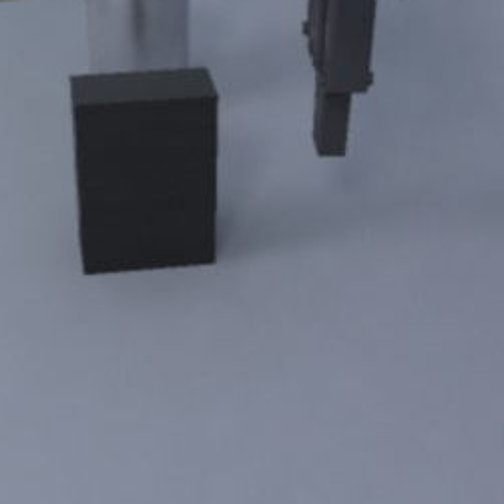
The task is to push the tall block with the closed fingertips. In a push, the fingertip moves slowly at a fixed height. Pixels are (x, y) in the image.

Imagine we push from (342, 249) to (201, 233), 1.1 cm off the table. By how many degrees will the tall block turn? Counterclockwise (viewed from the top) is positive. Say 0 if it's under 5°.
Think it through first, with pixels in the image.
In the image, it goes mostly left.
The center of mass is at (144, 172). Projected to the push's height, it's at (145, 226).
The push's line passes through the center of mass.
Pushing left, through the center of mass, slides it with almost no turn.
Answer: 0
